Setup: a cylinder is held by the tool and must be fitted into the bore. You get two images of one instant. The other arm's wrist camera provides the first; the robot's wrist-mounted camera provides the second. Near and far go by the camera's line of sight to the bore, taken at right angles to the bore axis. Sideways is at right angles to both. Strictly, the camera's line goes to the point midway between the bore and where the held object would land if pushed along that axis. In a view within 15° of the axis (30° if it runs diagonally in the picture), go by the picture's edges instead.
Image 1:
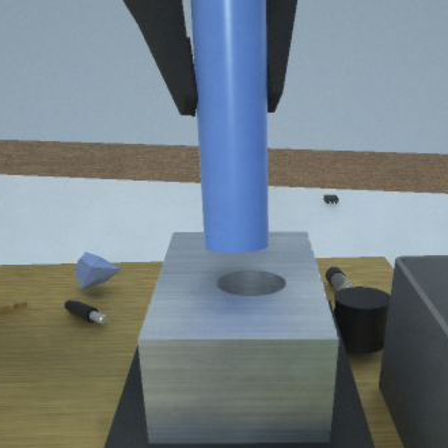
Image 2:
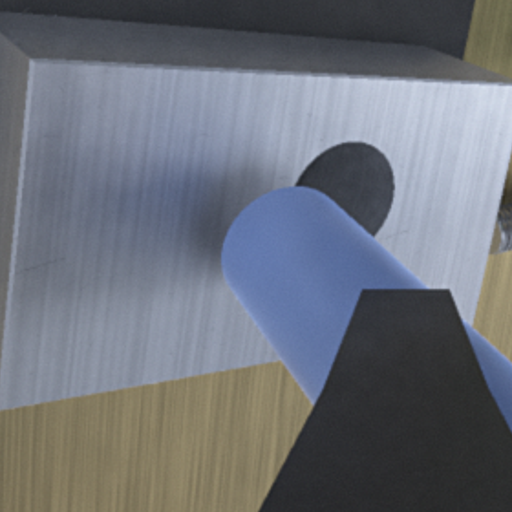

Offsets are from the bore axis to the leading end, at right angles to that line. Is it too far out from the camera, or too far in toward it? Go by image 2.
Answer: Too far in toward the camera, 12.1 mm.

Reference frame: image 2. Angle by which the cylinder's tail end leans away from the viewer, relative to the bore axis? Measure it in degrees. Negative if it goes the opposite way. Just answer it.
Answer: -5

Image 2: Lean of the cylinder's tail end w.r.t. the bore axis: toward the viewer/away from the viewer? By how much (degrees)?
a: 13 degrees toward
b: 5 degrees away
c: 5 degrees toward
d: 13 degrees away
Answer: c

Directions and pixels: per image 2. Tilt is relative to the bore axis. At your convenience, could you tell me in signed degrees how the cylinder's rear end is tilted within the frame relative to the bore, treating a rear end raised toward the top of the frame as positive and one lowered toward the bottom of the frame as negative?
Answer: -5°

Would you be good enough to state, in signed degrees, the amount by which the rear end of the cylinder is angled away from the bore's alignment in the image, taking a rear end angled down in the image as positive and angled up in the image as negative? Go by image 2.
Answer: +5°

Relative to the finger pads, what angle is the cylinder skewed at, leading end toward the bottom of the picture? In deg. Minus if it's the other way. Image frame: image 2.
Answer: 0

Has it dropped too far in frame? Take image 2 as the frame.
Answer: Yes

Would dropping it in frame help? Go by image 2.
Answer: No
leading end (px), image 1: (236, 246)
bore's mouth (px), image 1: (251, 282)
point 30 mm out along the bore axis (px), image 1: (251, 203)
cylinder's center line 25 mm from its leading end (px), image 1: (234, 180)
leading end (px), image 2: (285, 248)
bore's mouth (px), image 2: (343, 201)
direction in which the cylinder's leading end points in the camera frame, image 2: [-0.49, -0.31, 0.82]
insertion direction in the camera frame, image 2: [-0.59, -0.29, 0.75]
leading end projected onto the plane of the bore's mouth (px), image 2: (265, 231)
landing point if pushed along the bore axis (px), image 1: (236, 266)
